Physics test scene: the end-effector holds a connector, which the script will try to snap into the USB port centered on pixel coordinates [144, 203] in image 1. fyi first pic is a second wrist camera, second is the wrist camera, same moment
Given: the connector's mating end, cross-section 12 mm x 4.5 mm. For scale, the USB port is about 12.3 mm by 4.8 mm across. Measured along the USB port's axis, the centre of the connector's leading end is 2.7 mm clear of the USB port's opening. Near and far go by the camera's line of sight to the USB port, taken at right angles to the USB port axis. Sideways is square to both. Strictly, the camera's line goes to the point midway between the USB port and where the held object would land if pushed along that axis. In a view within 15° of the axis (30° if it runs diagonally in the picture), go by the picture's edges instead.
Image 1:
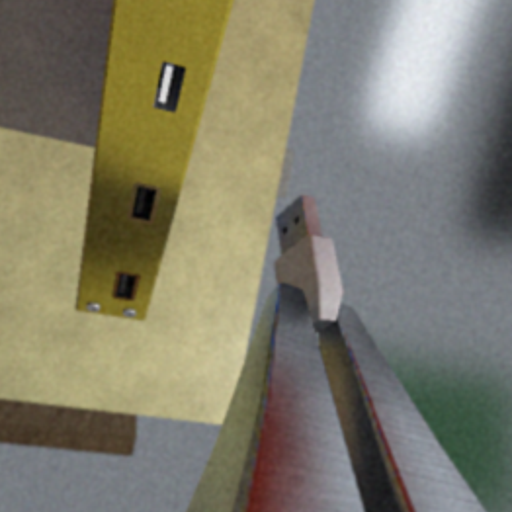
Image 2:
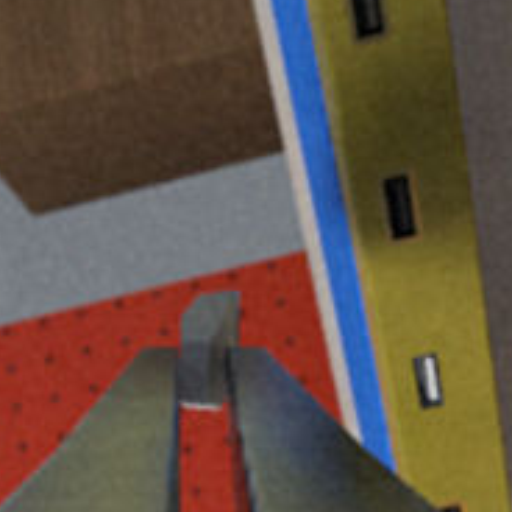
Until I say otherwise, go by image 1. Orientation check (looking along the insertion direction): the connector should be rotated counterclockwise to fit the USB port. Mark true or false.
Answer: True
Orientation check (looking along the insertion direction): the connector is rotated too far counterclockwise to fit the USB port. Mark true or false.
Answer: False
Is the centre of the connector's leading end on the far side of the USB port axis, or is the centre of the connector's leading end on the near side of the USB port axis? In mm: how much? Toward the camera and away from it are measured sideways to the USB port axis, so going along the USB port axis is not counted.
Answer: near side, 6.6 mm
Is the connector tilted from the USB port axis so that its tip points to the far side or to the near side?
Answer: near side
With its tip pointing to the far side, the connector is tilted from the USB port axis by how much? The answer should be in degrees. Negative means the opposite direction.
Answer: -12
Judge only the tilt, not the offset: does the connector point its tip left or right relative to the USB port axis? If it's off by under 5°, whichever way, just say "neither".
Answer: left
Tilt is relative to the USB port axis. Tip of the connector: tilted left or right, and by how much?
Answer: Left by 9°
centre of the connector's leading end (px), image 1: (295, 207)
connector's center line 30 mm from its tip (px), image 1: (314, 322)
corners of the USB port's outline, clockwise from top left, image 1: (137, 185), (157, 189), (149, 220), (131, 217)
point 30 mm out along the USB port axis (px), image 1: (121, 303)
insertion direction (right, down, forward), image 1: [-0.01, -0.70, 0.72]
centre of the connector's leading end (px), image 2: (228, 320)
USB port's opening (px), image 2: (399, 208)
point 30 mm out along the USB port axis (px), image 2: (447, 260)
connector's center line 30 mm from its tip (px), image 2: (196, 370)
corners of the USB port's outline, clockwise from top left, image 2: (381, 179), (407, 173), (417, 235), (392, 241)
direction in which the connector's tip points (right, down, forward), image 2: [0.20, -0.25, 0.95]
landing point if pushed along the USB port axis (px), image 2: (227, 315)
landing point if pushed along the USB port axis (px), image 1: (294, 199)
